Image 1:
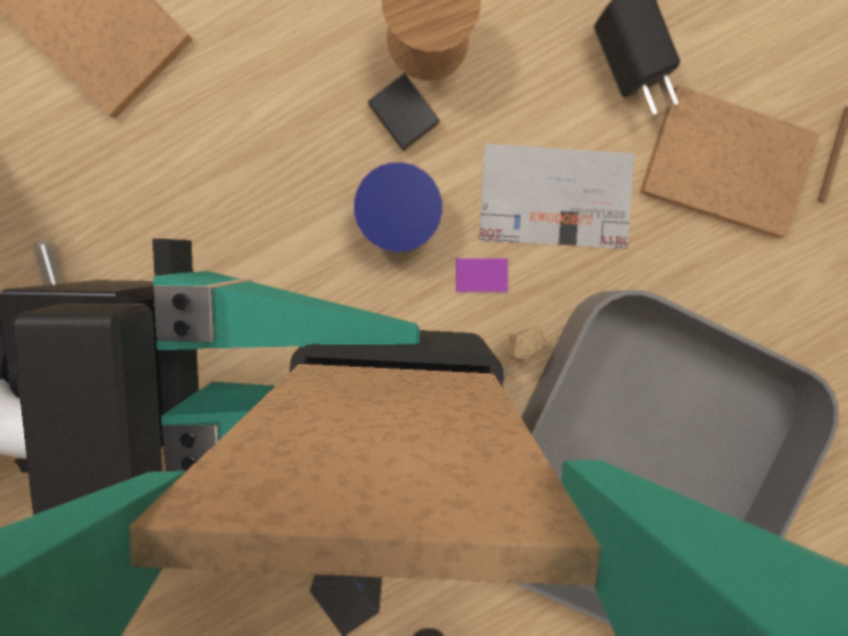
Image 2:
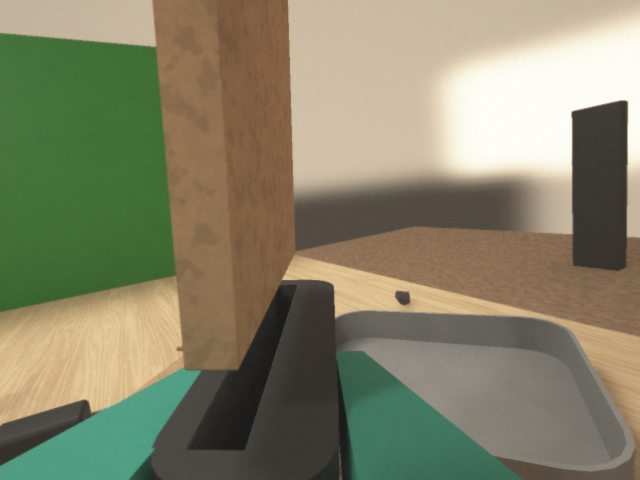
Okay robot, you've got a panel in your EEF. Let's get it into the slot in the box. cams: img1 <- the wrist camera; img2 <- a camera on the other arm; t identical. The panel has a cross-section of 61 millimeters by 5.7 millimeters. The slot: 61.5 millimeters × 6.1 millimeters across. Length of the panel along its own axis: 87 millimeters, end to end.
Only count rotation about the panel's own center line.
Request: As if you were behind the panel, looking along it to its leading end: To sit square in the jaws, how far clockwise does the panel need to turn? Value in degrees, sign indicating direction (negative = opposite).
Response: -4
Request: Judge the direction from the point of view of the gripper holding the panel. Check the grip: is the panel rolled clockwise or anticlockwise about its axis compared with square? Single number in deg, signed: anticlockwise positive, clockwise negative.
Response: -4
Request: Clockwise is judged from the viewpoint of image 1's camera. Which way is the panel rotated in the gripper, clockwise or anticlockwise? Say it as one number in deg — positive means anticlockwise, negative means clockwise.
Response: -4
